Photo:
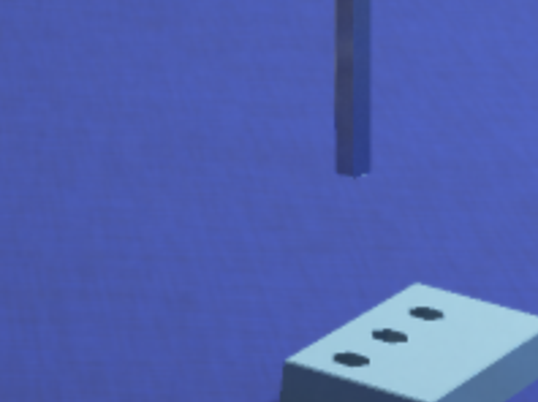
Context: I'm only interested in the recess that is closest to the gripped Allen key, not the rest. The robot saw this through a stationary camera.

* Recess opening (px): x=351, y=359
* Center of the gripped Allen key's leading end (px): x=352, y=170
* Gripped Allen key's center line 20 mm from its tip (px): x=352, y=64
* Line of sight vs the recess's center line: 68 degrees
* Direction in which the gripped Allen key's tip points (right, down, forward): [0.09, 0.89, 0.44]
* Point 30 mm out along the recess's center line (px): x=369, y=200
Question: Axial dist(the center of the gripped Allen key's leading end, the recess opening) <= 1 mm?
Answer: No
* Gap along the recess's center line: 34.6 mm
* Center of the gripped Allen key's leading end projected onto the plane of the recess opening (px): x=332, y=354
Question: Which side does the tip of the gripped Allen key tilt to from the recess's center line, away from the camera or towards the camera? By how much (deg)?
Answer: 7 degrees away
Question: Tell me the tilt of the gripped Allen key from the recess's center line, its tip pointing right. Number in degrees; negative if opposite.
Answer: 6
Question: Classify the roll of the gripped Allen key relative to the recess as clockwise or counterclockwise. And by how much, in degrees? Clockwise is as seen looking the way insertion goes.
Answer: Hard to tell from this view: probably between 16 degrees clockwise and 15 degrees counterclockwise. A closer look or another angle would help.
